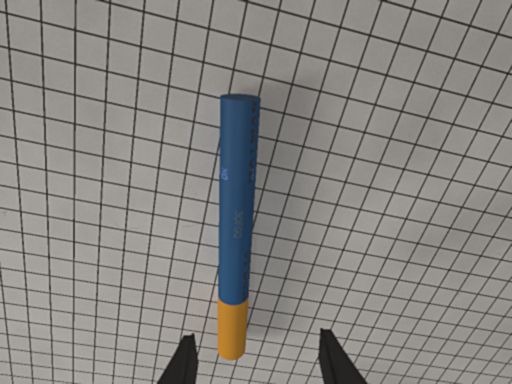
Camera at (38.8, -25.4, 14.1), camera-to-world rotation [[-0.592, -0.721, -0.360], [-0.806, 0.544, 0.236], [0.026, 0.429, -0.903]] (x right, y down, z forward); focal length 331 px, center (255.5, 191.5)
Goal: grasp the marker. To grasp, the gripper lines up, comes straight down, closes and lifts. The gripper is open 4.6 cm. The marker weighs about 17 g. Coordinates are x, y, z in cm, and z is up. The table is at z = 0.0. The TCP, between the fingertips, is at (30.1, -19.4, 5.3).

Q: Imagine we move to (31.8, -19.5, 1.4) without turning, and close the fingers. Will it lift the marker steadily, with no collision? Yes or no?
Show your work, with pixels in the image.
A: Open fingertips: (185, 253) and (284, 249)
Their height above the table: 1.4 cm
Way in: clear.
The fingers overlap it by 0.2 cm from their tips.
They meet a corner or a slope.
That's too steep for friction to hold.
Answer: No
